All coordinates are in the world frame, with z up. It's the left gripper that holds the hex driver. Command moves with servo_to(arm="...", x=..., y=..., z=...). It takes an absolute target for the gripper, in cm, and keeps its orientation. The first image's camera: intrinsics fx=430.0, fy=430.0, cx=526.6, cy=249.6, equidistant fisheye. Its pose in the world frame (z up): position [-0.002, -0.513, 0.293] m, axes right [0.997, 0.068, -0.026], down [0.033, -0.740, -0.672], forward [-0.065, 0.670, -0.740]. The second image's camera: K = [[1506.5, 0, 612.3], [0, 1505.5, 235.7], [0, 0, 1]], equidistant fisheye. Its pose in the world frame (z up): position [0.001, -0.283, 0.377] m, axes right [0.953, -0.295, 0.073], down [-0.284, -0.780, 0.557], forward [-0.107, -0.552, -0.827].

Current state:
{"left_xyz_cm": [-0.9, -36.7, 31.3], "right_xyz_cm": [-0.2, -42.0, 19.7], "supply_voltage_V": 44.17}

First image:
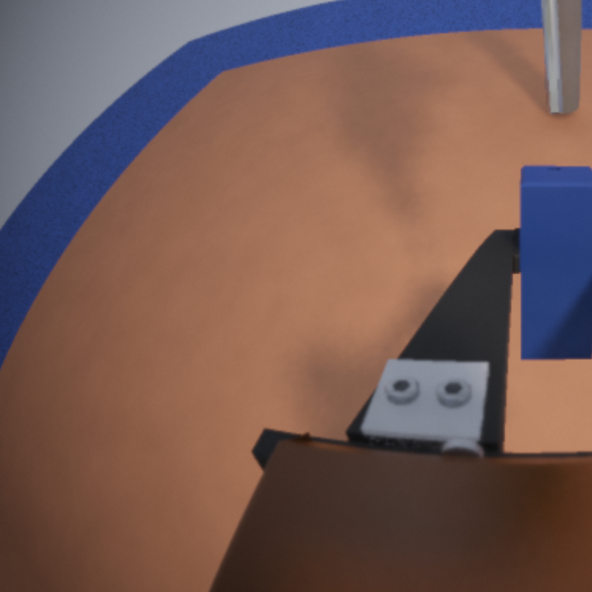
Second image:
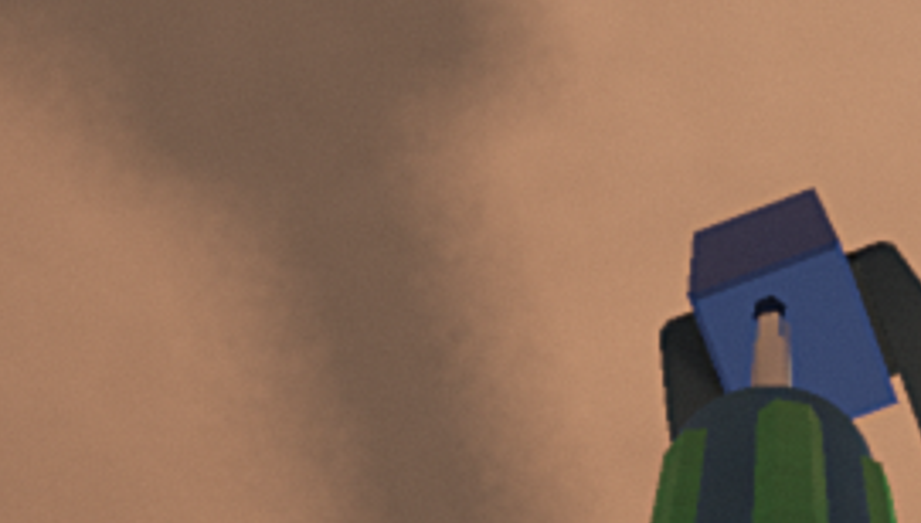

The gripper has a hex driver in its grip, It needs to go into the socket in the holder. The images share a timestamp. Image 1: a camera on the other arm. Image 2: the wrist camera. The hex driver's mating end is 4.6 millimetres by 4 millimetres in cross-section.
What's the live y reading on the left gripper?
-36.7 cm
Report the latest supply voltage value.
44.17 V
